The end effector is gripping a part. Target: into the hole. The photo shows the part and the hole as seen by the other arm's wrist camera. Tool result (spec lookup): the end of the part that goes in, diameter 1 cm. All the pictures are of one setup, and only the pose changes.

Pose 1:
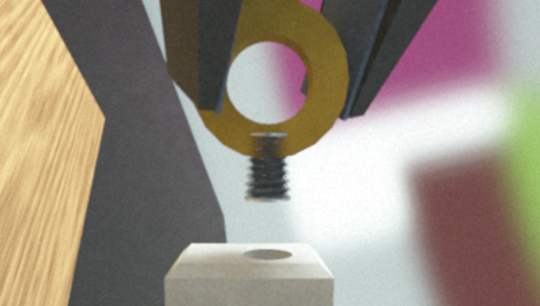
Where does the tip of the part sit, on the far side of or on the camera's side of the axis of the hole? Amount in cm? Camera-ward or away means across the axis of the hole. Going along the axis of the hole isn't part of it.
0.00 cm
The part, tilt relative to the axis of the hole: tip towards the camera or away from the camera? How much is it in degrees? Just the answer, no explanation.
0°
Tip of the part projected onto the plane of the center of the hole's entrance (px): x=267, y=253
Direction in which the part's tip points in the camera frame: [0.00, 0.99, 0.14]

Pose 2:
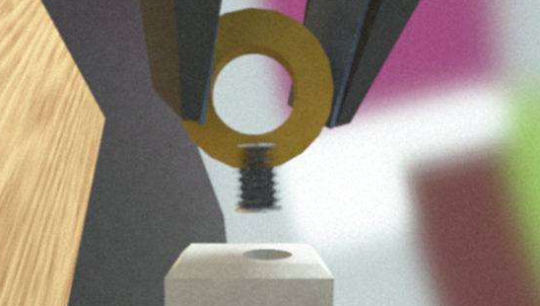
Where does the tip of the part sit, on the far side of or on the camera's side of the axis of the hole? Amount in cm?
Camera's side, 0.11 cm
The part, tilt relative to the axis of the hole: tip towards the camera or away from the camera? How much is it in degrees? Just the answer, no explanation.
Towards, 2°
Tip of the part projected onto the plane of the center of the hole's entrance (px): x=258, y=255
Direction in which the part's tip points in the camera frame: [0.04, 0.99, 0.10]

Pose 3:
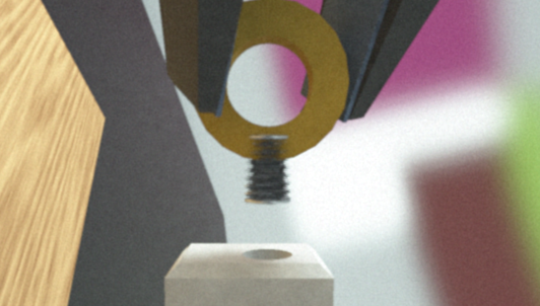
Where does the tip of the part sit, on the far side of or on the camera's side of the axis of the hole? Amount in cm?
0.00 cm
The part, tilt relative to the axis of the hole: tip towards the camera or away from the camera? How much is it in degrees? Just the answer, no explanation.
0°
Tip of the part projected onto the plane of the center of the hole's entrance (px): x=267, y=254
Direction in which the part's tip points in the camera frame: [0.00, 0.99, 0.14]

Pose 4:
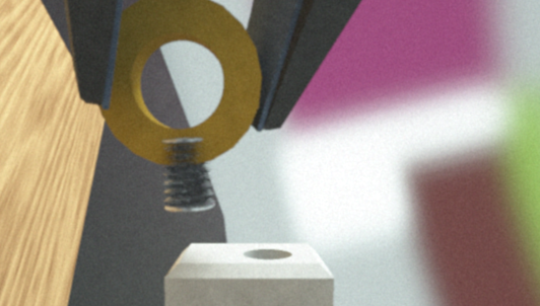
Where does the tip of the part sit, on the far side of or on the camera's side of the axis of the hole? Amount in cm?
Camera's side, 0.35 cm
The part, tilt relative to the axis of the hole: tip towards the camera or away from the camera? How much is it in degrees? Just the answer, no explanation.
Away, 1°
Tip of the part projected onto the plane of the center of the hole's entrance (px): x=191, y=258
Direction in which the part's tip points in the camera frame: [0.06, 0.98, 0.17]

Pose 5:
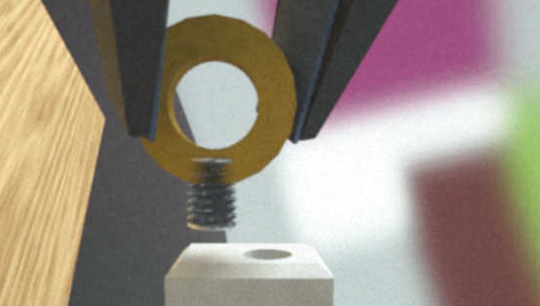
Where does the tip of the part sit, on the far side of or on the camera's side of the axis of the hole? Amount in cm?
Camera's side, 0.43 cm
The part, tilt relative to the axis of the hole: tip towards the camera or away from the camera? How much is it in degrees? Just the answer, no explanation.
0°
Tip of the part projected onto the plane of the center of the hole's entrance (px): x=212, y=259
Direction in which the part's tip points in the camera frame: [-0.03, 0.99, 0.14]

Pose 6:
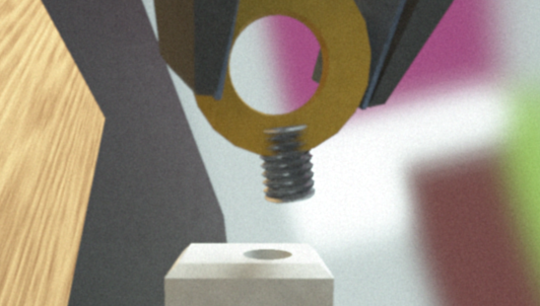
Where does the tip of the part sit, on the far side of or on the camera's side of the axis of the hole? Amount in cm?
Camera's side, 0.68 cm
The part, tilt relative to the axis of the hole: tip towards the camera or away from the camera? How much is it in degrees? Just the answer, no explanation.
Away, 10°
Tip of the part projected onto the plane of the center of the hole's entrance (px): x=289, y=262
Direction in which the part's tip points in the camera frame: [0.12, 0.95, 0.30]

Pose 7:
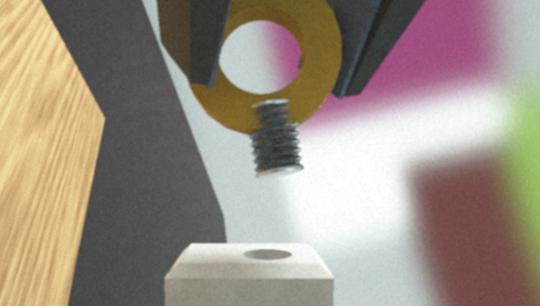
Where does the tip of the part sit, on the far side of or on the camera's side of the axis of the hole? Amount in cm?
Camera's side, 0.39 cm
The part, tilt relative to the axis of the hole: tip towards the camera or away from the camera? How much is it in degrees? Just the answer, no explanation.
Towards, 8°
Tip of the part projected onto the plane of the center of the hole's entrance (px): x=279, y=258
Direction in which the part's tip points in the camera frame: [0.16, 0.99, -0.02]
